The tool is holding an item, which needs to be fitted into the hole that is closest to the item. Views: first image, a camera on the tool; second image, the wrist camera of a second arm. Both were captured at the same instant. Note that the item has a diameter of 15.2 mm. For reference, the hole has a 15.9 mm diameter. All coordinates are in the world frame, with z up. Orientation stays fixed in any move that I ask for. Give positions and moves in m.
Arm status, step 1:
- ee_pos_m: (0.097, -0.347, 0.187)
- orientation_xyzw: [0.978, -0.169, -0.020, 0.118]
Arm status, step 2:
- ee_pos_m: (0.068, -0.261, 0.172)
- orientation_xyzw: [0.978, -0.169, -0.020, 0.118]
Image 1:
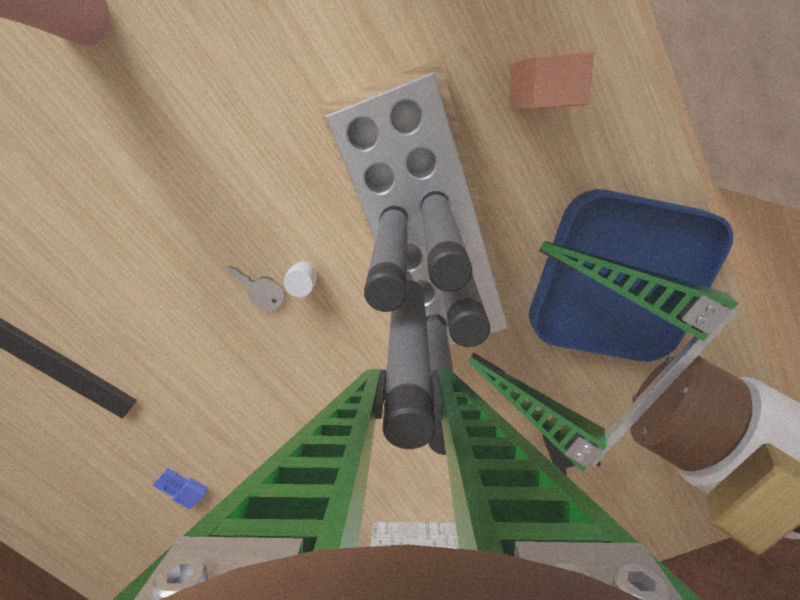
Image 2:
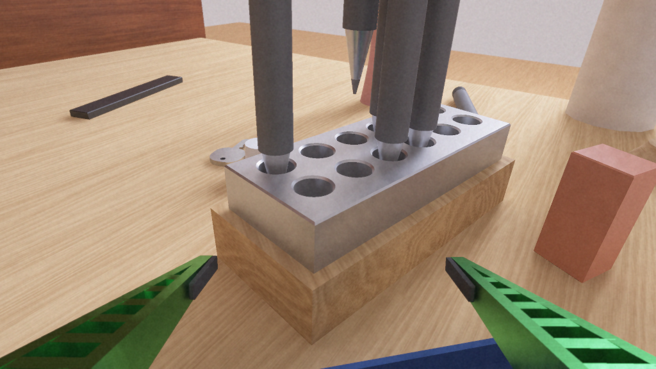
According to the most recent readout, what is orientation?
[0.978, -0.169, -0.020, 0.118]
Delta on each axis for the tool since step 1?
(-0.029, 0.086, -0.015)
